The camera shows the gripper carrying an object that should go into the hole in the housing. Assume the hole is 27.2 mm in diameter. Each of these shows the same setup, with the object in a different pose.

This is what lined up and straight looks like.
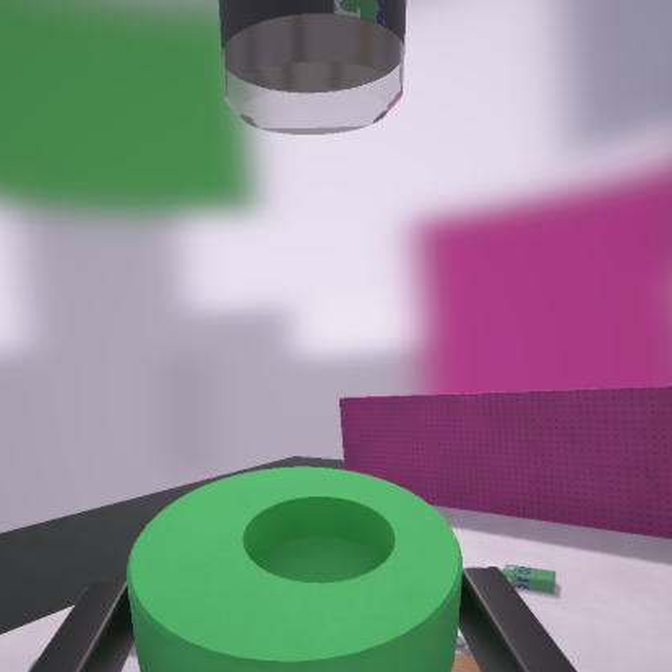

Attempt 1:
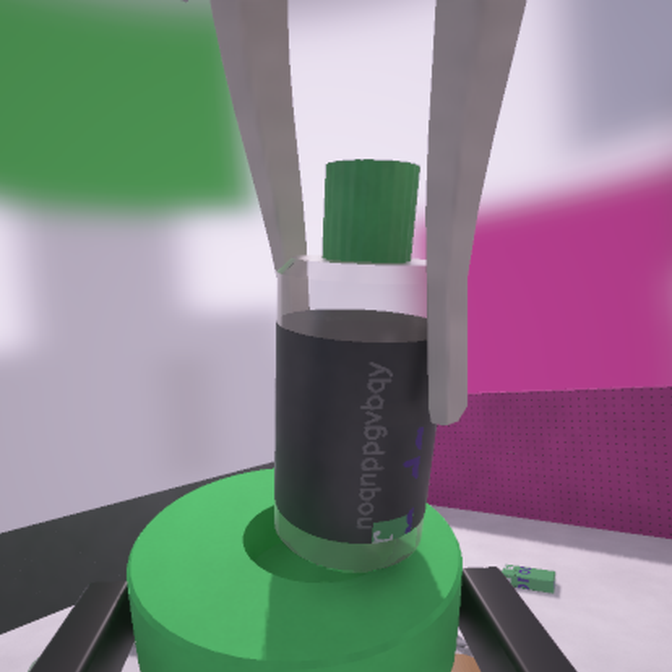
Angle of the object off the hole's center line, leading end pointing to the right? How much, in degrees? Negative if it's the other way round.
-3.1
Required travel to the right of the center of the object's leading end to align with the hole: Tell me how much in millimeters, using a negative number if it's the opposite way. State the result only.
-4.9
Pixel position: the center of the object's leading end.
[346, 529]
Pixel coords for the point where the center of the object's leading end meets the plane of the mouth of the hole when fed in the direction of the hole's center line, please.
[346, 542]
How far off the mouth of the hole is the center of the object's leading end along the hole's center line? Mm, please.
2.4 mm

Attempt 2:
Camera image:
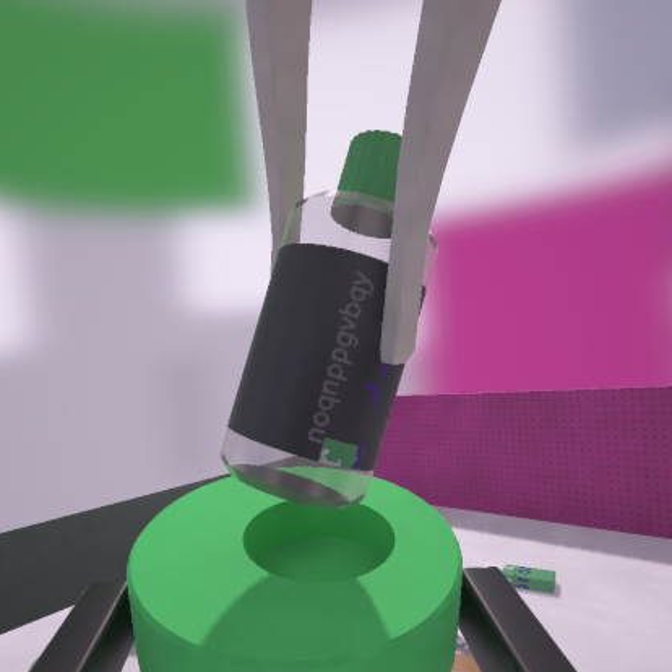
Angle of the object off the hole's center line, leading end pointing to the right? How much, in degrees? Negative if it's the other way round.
-17.5
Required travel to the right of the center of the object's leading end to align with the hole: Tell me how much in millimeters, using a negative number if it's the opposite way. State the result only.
4.8
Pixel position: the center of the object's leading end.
[289, 484]
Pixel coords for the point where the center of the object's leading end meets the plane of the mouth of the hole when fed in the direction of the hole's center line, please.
[291, 547]
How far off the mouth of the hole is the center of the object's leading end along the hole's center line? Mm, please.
11.7 mm

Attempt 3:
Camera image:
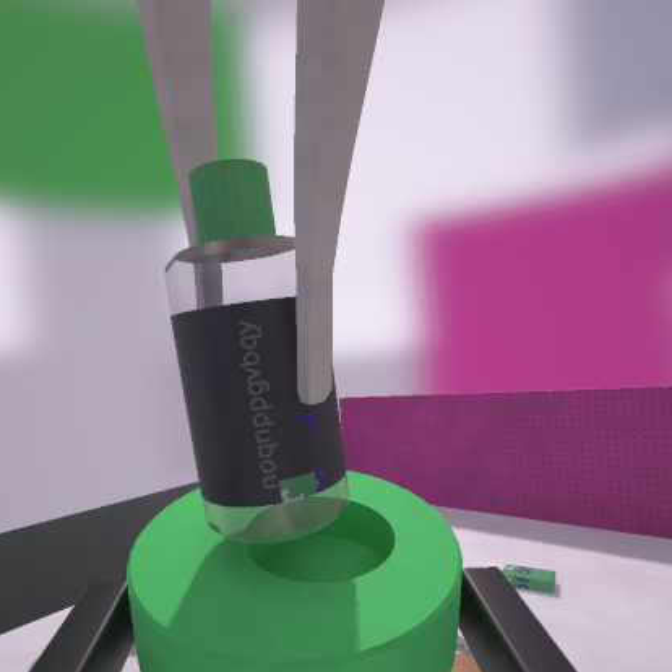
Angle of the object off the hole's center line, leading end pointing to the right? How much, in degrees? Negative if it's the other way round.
6.6
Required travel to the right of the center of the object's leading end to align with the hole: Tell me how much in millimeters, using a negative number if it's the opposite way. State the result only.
6.8
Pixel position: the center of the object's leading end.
[279, 515]
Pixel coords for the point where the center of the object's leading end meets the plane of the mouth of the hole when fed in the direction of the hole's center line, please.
[280, 538]
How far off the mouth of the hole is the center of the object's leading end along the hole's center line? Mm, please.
4.7 mm

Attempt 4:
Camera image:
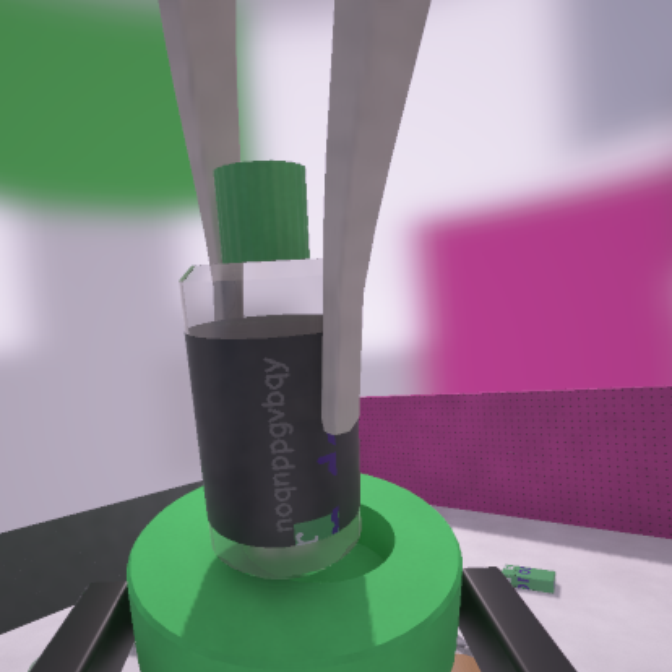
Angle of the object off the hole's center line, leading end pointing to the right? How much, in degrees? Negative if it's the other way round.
2.1
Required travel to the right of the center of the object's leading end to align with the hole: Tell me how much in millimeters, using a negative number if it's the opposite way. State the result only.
5.6
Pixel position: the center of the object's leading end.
[286, 538]
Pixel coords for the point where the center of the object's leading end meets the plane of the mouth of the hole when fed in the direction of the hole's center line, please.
[287, 549]
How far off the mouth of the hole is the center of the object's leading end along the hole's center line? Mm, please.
2.3 mm

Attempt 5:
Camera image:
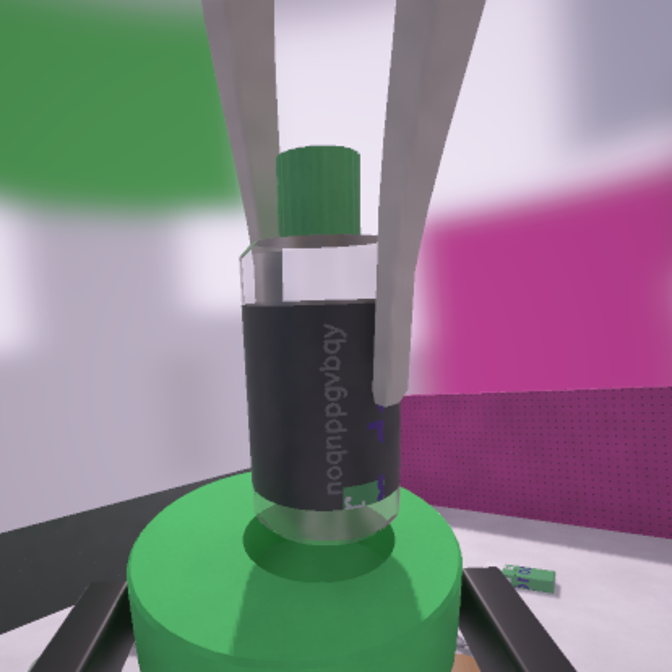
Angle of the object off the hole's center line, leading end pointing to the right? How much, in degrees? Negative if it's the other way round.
0.9
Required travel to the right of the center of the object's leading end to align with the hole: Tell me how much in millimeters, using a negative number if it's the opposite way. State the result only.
-1.4
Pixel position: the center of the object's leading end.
[326, 512]
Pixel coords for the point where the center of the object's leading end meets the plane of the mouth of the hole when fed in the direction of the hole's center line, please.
[326, 538]
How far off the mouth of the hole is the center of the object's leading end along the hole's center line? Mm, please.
5.0 mm

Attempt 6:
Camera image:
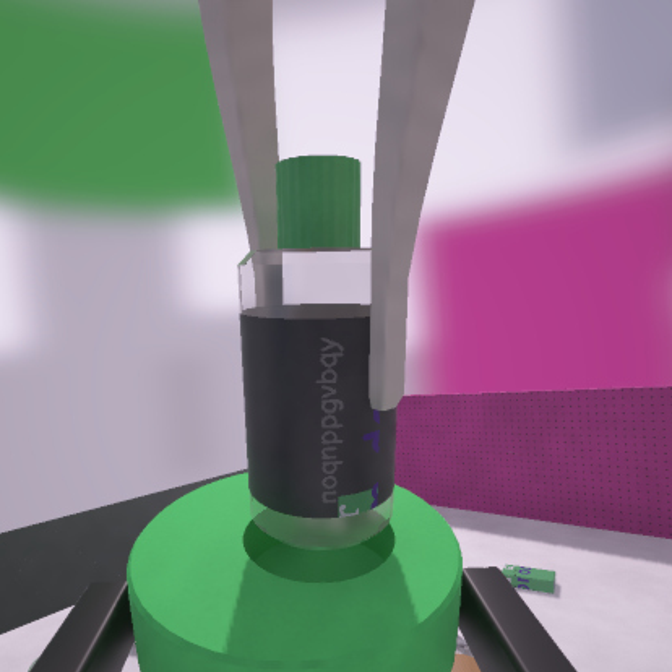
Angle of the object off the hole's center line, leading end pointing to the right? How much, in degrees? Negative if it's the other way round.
-0.1
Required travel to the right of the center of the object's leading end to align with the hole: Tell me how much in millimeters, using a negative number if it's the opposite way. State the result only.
-0.5
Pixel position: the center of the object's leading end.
[321, 515]
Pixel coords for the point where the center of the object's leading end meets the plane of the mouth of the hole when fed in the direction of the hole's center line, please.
[321, 534]
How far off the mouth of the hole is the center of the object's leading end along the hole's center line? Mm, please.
3.8 mm

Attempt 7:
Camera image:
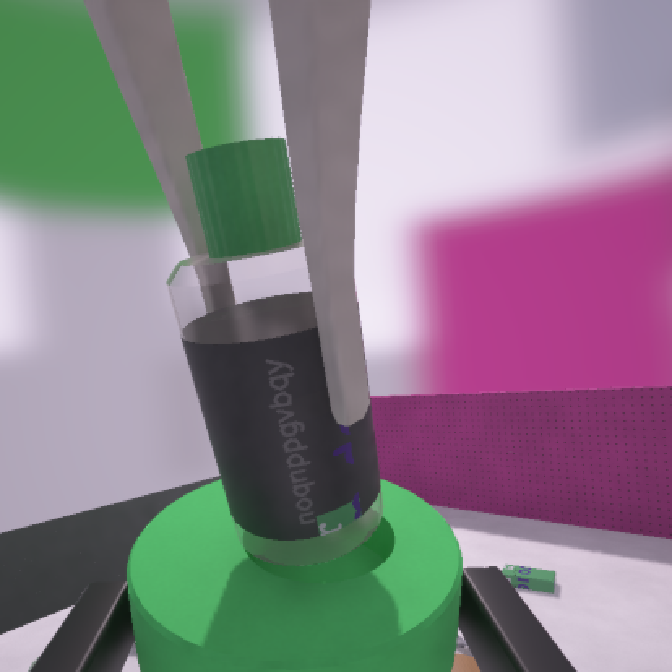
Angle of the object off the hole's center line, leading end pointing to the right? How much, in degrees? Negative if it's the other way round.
8.5
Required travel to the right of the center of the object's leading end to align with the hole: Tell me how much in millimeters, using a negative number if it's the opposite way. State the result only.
1.3
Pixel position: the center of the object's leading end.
[310, 519]
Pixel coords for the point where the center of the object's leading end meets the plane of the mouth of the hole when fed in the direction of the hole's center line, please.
[311, 544]
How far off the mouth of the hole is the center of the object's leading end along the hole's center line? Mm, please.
4.8 mm
